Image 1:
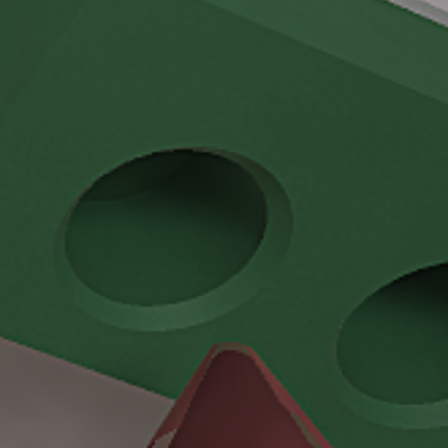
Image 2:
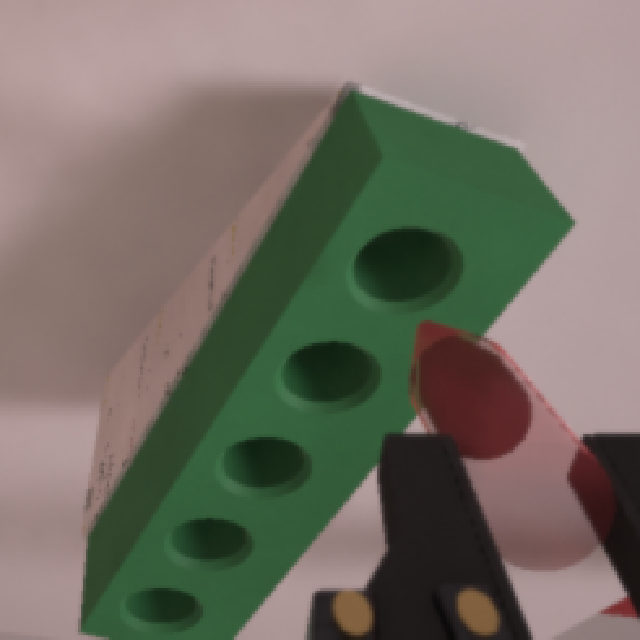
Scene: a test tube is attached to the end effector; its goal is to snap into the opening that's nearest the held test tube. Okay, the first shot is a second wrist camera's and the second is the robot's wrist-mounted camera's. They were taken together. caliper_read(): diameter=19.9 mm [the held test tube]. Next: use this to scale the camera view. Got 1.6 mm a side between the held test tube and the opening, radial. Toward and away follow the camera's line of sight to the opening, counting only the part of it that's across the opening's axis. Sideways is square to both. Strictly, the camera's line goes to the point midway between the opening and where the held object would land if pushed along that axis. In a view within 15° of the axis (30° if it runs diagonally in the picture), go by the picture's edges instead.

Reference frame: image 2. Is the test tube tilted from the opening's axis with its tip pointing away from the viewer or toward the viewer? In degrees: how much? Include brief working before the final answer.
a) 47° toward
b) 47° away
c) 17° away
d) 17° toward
If it were straight, the test tube would be seen about 52° from end-on
It's seen about 35° from end-on
Its rear end leans 52 - 35 = 17° toward the viewer, so its tip points away from the viewer
Answer: c
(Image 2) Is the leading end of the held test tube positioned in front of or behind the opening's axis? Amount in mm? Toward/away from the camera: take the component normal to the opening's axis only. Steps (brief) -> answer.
Image 2: tip at [427, 331], opening at [404, 272]
Image 1: tip at [233, 360], opening at [172, 242]
Let g be the gap along the axis, d the offset away from image 2's camera, and s the offset to the right in image 2
s ≈ -0.4 mm
In image 2 it looks 12.2 mm out along the axis: 0.74 g + 0.67 d = 12.2
In image 1 it looks -0.5 mm across the axis (right is positive): 0.99 d + 0.17 s = -0.5
Solving: g = 16.9 mm, d = -0.4 mm
Answer: 0.4 mm in front
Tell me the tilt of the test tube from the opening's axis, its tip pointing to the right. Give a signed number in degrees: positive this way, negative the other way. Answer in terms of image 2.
-7
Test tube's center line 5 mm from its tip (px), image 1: [237, 397]
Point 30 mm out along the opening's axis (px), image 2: [454, 390]
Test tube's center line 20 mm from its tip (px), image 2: [468, 392]
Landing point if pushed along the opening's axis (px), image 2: [402, 271]
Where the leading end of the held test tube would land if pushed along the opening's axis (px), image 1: [169, 246]
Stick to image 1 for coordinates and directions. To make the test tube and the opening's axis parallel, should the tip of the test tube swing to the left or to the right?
Left
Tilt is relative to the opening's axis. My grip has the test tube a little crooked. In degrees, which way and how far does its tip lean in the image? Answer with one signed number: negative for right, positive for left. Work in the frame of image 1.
-16°
